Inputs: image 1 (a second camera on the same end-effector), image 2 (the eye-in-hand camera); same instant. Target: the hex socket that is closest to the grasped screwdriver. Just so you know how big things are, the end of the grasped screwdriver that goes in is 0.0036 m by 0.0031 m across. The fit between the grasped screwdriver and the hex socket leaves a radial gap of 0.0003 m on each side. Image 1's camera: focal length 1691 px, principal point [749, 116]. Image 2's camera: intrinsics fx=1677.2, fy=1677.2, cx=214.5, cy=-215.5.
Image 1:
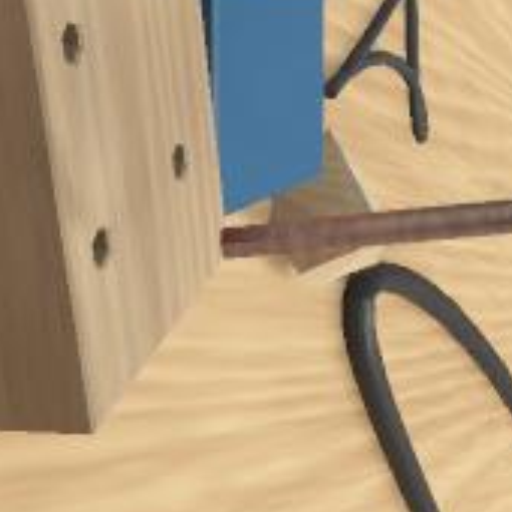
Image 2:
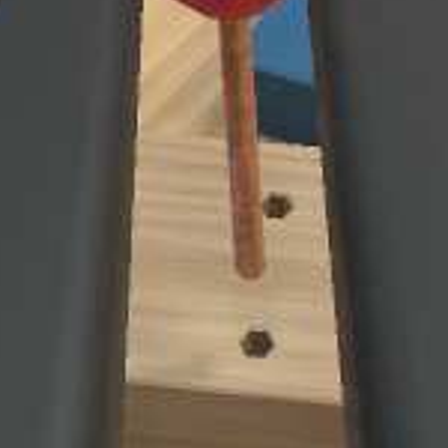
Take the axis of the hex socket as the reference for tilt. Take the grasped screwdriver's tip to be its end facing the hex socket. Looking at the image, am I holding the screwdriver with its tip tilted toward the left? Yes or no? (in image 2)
No

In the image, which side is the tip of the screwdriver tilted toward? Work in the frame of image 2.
Right

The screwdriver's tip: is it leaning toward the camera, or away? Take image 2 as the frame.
toward

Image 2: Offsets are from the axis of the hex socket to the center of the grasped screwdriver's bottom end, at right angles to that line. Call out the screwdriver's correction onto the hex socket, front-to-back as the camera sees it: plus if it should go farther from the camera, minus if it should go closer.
-0.9 mm

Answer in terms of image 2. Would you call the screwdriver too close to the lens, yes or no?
No
